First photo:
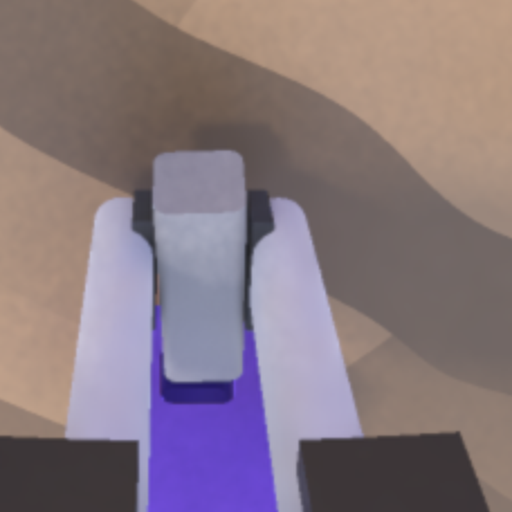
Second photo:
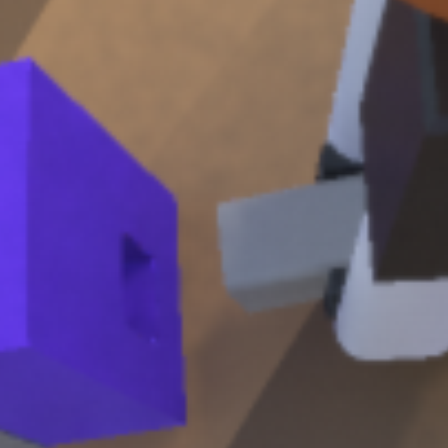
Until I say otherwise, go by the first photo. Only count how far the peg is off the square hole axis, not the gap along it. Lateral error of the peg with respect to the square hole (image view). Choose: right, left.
Right

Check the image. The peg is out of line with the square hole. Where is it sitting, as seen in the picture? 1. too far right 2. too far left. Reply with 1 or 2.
1

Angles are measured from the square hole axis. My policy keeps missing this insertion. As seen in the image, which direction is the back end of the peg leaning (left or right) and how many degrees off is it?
Left, 3 degrees

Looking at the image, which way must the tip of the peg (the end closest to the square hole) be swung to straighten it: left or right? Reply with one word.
left

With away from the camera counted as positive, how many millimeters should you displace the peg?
9 mm
